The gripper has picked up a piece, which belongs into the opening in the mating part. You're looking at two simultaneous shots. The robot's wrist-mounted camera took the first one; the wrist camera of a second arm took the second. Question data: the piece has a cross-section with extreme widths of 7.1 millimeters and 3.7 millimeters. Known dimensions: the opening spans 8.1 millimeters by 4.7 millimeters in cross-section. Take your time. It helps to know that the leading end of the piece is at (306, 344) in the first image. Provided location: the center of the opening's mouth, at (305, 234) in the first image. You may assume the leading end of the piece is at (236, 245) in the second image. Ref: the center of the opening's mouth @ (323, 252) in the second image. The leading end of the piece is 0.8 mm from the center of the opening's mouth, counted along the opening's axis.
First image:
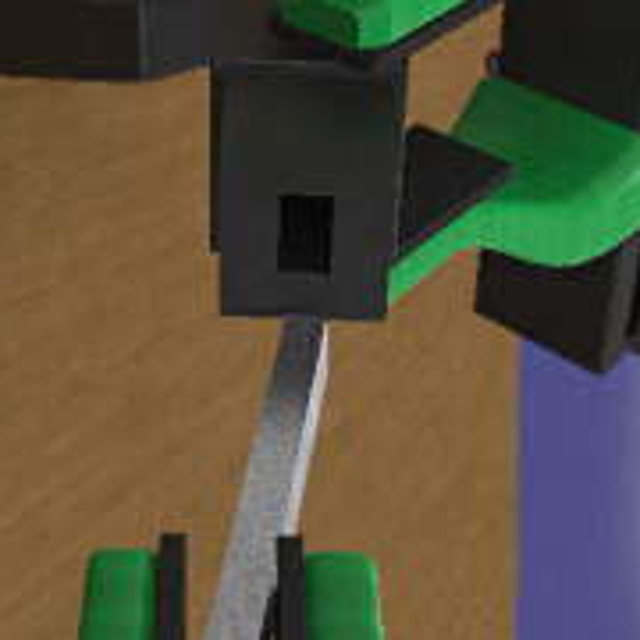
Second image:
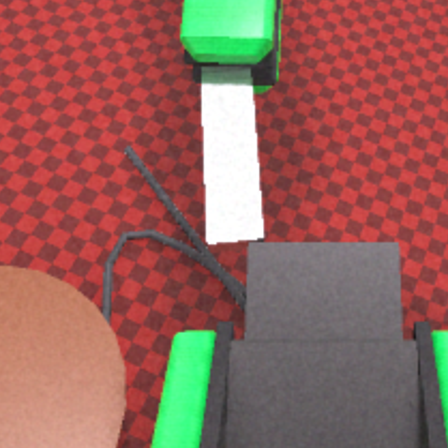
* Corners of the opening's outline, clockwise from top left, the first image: (279, 193), (334, 195), (330, 273), (277, 271)
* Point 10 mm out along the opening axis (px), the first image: (304, 308)
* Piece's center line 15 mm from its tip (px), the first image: (275, 480)
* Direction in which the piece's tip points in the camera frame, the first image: [0.20, -0.53, 0.82]
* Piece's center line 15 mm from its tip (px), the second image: (230, 139)
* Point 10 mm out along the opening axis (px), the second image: (323, 176)
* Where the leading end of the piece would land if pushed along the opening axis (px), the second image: (236, 252)
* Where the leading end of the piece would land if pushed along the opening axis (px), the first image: (306, 338)
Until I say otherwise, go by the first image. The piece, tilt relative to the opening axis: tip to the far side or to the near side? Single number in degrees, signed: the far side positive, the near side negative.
-6
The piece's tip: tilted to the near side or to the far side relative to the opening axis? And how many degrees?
6 deg to the near side
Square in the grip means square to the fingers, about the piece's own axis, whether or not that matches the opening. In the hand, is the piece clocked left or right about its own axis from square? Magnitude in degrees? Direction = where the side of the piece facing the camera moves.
2 deg left
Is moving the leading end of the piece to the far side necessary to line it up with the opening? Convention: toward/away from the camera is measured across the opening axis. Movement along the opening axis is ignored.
No
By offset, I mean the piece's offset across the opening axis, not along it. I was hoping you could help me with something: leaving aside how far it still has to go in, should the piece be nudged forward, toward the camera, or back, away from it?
forward
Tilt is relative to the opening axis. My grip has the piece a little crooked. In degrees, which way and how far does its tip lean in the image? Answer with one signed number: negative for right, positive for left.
-9°
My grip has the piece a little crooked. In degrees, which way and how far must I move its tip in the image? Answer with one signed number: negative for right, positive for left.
9°
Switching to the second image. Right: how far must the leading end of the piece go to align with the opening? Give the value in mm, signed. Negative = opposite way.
11.2
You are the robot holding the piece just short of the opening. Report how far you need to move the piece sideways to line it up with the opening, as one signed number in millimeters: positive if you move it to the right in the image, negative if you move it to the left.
+11.2 mm
